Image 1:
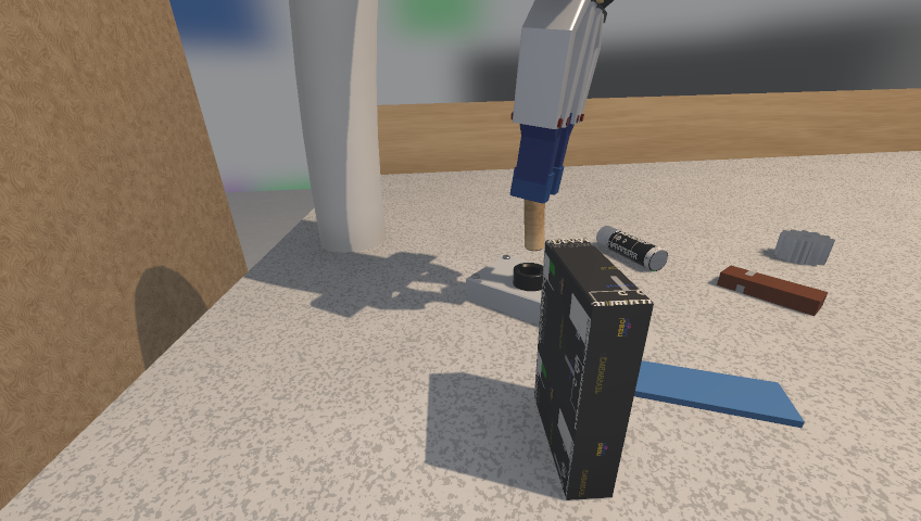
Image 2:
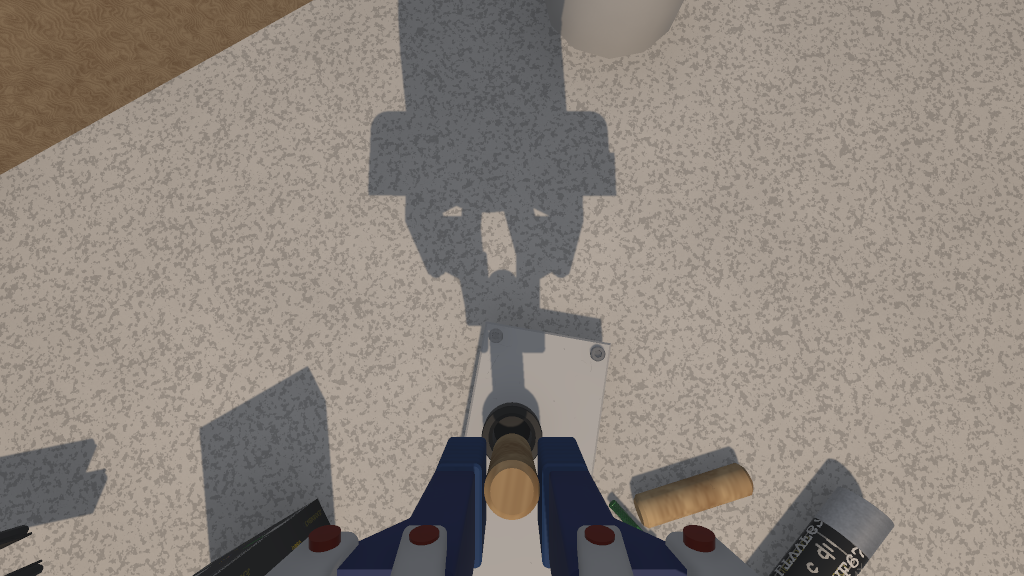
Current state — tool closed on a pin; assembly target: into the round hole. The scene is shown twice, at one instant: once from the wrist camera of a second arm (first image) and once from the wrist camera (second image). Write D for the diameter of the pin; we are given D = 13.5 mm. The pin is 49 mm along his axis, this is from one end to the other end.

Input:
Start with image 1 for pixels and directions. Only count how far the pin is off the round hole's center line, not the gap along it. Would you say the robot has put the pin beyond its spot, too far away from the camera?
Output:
No
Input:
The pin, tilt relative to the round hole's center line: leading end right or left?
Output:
Right
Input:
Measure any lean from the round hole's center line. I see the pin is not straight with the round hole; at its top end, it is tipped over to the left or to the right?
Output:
It is tipped to the left.
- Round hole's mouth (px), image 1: (530,269)
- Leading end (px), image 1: (534,248)
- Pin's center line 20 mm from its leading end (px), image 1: (534,220)
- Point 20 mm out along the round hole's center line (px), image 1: (531,243)
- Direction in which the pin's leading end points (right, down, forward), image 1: [0.07, 0.92, 0.38]
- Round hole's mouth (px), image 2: (512,437)
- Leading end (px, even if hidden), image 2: (512,453)
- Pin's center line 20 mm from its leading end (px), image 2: (512,465)
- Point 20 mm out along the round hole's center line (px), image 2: (511,449)
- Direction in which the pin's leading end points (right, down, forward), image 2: [0.00, 0.20, 0.98]
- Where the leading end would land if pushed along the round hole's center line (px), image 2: (512,443)
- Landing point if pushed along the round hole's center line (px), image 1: (533,269)
